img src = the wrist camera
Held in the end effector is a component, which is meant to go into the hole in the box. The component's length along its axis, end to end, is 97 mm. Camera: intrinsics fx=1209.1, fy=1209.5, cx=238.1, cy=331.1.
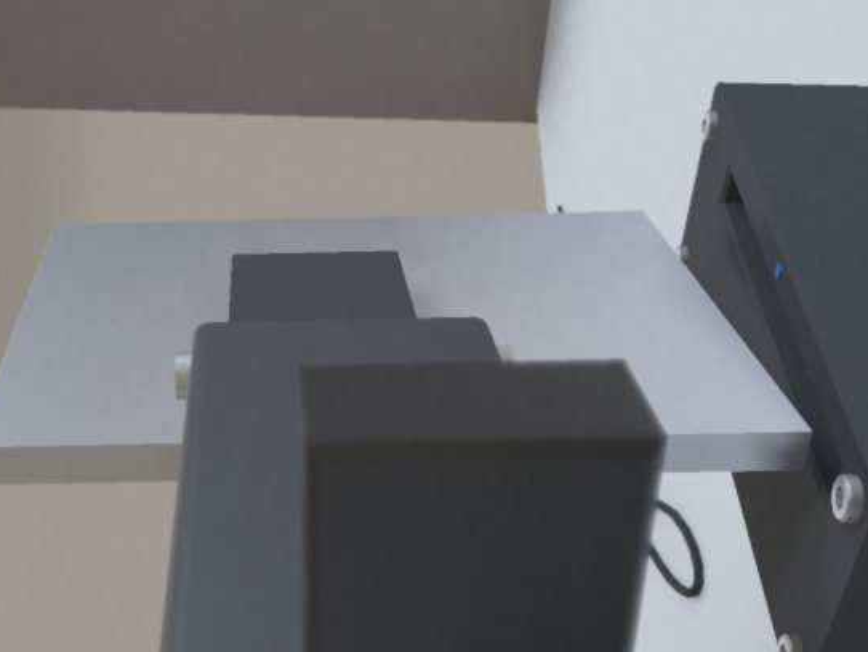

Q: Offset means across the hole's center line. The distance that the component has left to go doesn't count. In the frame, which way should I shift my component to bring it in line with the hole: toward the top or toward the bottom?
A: top
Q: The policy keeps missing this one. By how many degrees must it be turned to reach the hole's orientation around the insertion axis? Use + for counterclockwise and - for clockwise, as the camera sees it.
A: -9°
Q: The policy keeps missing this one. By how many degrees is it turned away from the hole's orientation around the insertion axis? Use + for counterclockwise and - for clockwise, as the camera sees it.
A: 9°
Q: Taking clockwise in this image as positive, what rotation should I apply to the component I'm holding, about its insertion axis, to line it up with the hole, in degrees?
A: +9°
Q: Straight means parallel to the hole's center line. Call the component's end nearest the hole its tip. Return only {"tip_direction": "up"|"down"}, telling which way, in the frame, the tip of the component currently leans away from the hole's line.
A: {"tip_direction": "up"}
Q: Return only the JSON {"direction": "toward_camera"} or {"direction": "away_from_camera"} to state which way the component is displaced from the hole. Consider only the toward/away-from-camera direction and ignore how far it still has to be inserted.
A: {"direction": "away_from_camera"}
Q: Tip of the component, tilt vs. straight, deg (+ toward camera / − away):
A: -6°
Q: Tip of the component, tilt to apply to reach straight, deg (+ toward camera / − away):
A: 6°
